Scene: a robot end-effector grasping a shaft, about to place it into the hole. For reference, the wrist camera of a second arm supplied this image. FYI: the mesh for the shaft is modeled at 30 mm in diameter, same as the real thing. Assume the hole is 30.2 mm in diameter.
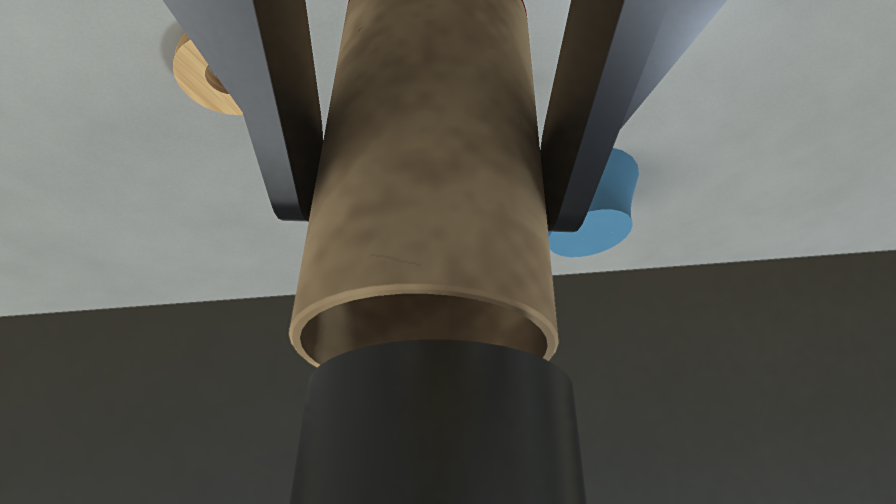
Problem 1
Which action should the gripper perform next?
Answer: Tilt the shaft's rear end 2° to the far side, pivoting on its tip. Move the shaft 2.1 mm left and 1.9 mm to the far side. Then guide it straight in.
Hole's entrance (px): (424, 350)
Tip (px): (440, 395)
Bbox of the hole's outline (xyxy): [300, 293, 547, 389]
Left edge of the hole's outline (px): (302, 347)
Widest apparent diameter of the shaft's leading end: 264 px
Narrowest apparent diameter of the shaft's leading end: 93 px
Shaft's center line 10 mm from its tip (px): (438, 487)
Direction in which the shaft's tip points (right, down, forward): [0.01, -0.83, 0.56]
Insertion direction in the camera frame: [0.01, -0.85, 0.53]
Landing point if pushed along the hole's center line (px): (441, 344)
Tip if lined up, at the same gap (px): (422, 399)
